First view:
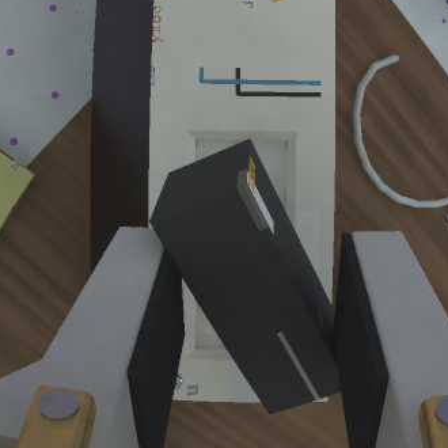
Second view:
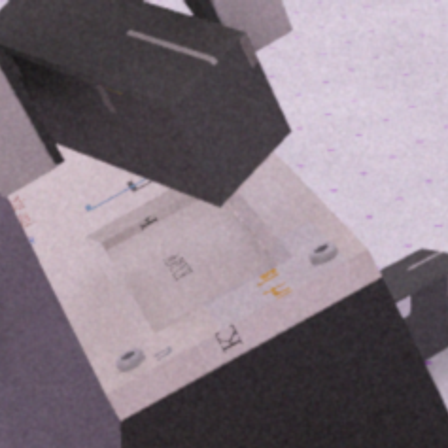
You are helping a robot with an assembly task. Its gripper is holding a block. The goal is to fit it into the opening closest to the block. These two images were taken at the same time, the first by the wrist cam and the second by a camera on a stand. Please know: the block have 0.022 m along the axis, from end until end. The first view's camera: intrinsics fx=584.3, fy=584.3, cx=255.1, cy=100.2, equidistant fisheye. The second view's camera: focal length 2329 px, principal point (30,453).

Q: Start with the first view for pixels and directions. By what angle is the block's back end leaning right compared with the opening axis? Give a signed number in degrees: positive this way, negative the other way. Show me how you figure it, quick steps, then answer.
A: Leading end at (260,253)
20 mm back along its center line: (259,311)
If it were straight, that would be at (262,275)
The difference has a component of 2.5 px left
At about 5.9 px/mm, that's 2.5 / 5.9 = 0.4 mm
Its back end leans asin(0.4 / 20) = 1° that way, so its leading end points right
Answer: -1
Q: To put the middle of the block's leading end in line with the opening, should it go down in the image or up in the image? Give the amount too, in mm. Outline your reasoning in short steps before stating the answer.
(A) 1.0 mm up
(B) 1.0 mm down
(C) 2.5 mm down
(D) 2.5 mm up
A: Leading end at (260,253), opening at (239,249)
Gap along the axis ≈ 17.8 mm
Pushed straight in, it lands at (259,239)
Its miss has a component of 10.5 px up in the image
Scale that way ≈ 4.21 px/mm
Offset = 10.5 / 4.21 = 2.5 mm
Answer: C
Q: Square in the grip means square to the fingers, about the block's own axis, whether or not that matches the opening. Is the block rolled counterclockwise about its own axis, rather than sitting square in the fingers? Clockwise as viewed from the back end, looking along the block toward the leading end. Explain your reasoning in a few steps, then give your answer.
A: Across its leading end, its midline runs from (225,267) to (296,239)
Square in the fingers, that would run from (221,252) to (299,254)
So it's rolled about 25° counterclockwise
Answer: Yes
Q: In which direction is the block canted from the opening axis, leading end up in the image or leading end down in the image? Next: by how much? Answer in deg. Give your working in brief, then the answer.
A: Leading end at (260,253)
20 mm back along its center line: (259,311)
If it were straight, that would be at (262,275)
The difference has a component of 37.7 px down in the image
At about 5.6 px/mm, that's 37.7 / 5.6 = 6.7 mm
Its back end leans asin(6.7 / 20) = 20° that way, so its leading end points up in the image
Answer: 20° up
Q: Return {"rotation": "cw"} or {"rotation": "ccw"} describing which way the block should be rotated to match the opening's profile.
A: {"rotation": "cw"}
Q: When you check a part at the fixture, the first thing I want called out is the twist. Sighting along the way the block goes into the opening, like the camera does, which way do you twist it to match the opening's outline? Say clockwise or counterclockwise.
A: clockwise
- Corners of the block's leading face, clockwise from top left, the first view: (173,173), (248,141), (337,321), (270,345)
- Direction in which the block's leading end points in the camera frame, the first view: [0.02, -0.27, 0.96]
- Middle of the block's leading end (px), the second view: (153,134)
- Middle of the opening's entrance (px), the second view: (181,246)
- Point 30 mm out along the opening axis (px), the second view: (96,85)
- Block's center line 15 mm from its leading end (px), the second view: (117,64)
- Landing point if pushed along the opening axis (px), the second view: (202,228)
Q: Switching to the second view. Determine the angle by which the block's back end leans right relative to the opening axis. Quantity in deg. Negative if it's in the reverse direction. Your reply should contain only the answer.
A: 0
